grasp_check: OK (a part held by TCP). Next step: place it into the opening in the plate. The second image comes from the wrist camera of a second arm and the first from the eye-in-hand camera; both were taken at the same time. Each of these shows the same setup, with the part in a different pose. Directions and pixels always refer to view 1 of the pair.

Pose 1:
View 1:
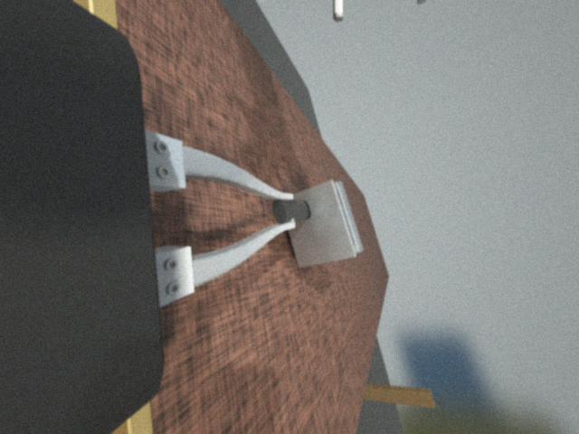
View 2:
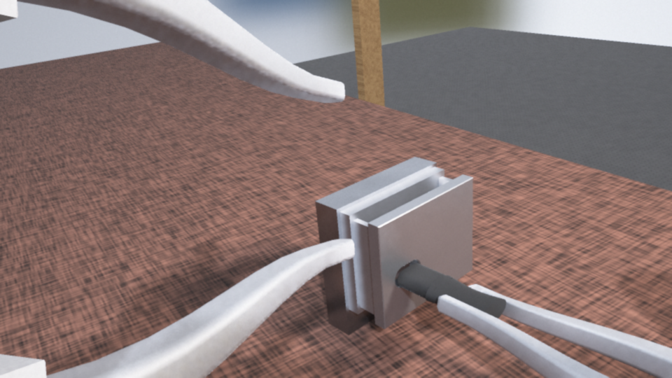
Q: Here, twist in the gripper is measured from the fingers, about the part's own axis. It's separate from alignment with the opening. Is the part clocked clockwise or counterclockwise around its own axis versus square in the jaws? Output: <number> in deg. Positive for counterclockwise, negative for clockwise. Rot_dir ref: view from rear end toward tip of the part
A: 14
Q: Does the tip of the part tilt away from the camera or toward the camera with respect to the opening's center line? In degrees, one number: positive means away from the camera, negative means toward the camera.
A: 0
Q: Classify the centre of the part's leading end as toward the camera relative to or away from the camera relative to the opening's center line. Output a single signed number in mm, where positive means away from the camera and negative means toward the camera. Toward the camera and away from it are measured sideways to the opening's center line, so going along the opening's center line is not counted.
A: 0.4
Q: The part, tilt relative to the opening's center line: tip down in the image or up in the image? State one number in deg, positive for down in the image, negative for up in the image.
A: 0
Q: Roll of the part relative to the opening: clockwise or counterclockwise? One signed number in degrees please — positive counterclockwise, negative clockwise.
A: 0
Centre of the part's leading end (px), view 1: (303, 210)
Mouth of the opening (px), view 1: (304, 210)

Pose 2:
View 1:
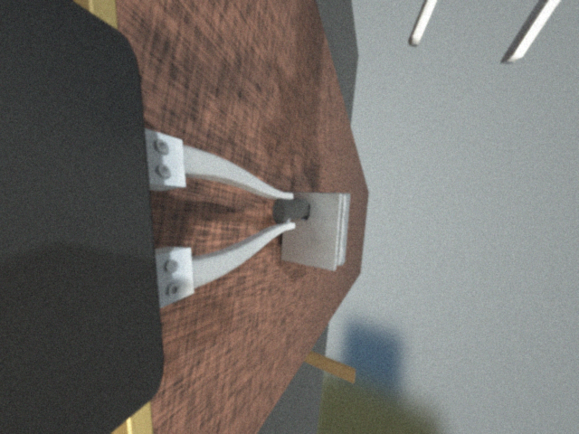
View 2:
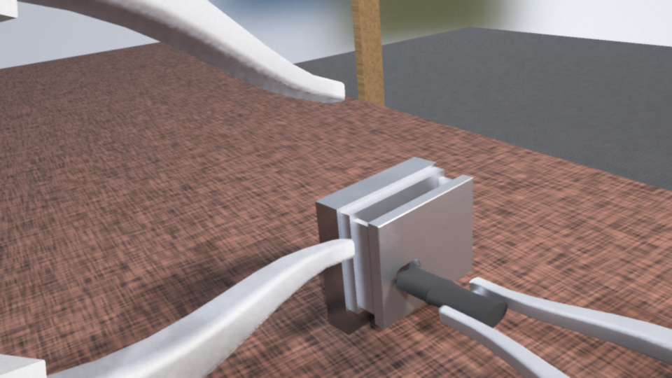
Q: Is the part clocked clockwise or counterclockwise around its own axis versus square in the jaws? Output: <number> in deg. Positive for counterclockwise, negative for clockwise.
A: -11
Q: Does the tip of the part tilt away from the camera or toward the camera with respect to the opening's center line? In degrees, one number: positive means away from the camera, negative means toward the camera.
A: -1
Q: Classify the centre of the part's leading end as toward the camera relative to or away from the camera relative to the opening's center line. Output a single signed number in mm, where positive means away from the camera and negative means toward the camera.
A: -0.4
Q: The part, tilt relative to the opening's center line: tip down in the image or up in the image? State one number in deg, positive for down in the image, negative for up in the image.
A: -2
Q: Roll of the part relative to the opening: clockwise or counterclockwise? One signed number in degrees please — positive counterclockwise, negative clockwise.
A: -4
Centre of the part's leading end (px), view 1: (304, 207)
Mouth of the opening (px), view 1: (304, 211)

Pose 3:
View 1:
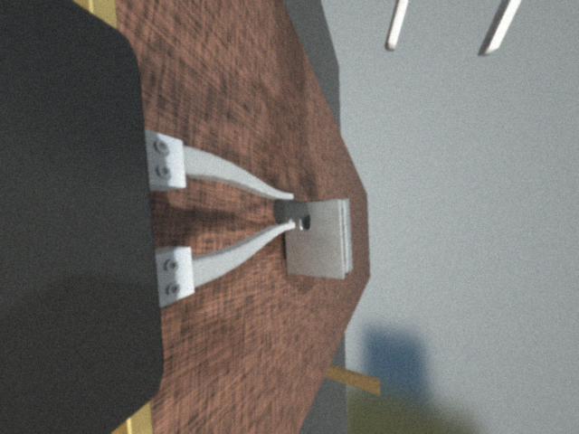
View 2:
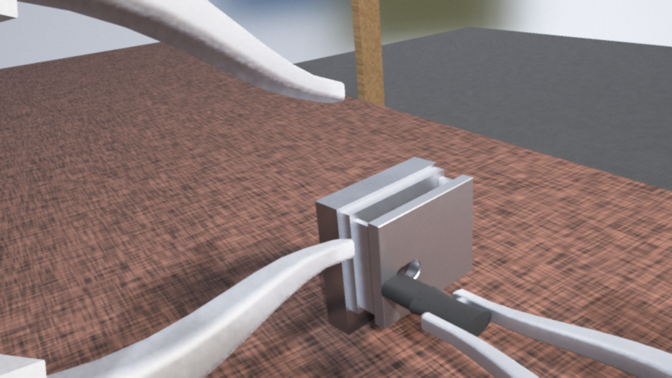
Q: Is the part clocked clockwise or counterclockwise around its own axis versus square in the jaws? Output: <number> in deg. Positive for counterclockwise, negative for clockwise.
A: 0
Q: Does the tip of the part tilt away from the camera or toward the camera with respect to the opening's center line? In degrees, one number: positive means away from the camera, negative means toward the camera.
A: 0
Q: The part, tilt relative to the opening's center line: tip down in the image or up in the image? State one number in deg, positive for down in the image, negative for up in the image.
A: 0
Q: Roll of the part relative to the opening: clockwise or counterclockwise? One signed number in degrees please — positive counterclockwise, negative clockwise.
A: 0
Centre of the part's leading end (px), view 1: (303, 209)
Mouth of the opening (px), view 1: (305, 221)
